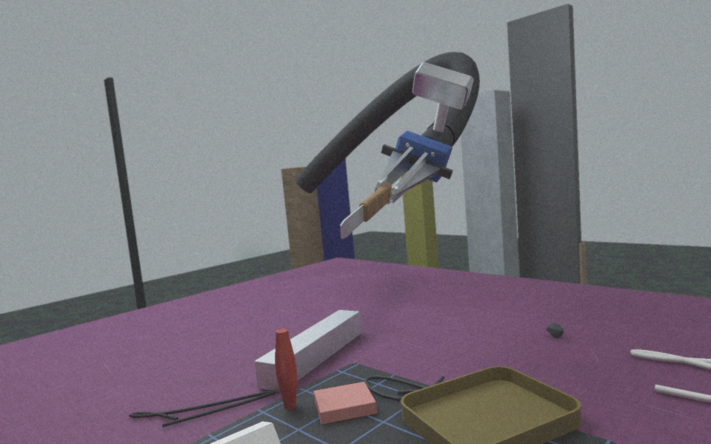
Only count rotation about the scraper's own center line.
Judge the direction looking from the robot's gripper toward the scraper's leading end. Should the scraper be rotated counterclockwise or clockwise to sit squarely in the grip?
Counterclockwise
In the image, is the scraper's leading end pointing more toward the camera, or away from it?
Toward
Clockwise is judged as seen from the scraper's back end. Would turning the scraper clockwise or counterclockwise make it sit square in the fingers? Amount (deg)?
Counterclockwise, 16°
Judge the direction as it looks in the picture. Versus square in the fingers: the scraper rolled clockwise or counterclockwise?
Counterclockwise
